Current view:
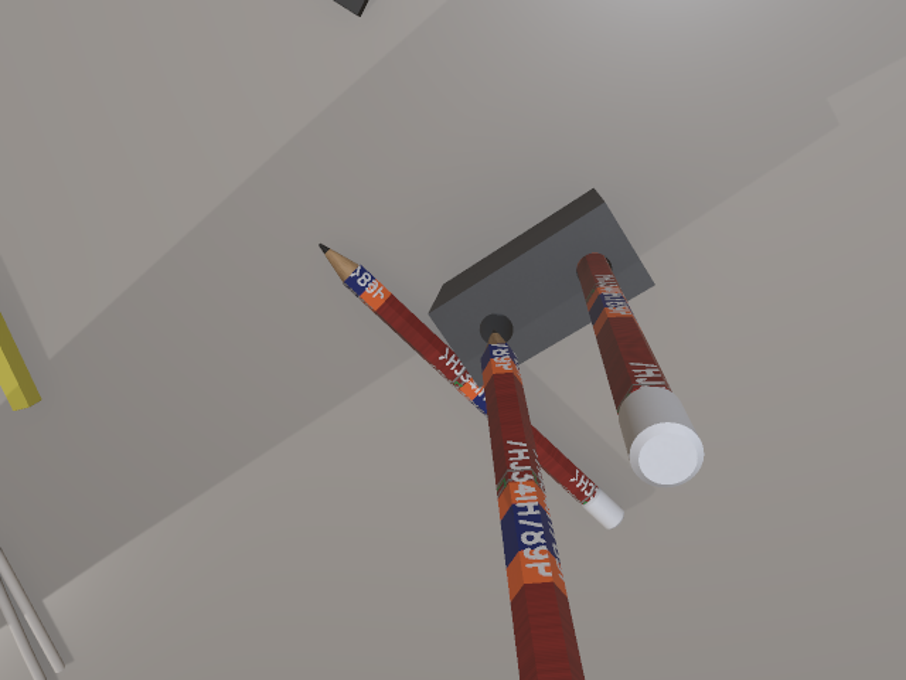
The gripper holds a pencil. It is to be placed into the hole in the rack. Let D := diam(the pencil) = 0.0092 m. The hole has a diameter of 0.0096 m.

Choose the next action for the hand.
Swing the pencil's back end 9° left and 10° to the near side, pivoting on its leading end. Move the pencil 0.6 mm right and 2.2 mm to the far side. Then guide it straight in.
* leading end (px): x=494, y=330
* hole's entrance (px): x=496, y=329
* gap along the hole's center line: 8.4 mm
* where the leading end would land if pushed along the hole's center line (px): x=495, y=322
